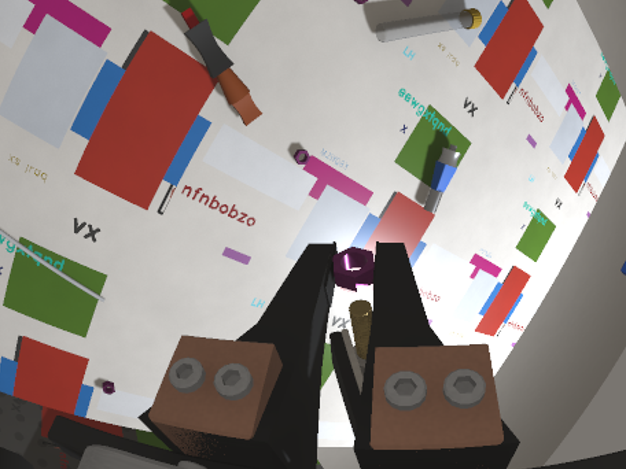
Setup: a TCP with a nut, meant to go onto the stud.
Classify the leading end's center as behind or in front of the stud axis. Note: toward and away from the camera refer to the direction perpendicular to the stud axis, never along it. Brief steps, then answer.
Leading end at [355, 276], stud at [360, 307]
Gap along the axis ≈ 8.7 mm
Pushed straight on, it lands at [359, 300]
Its miss has a component of 6.4 px away from the viewer
Scale that way ≈ 2.86 px/mm
Offset = 6.4 / 2.86 = 2.2 mm
Final answer: Behind
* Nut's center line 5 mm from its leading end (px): [353, 261]
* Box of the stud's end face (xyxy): [348, 298, 371, 315]
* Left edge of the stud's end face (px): [348, 308]
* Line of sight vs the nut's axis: 46 degrees
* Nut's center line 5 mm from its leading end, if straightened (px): [353, 261]
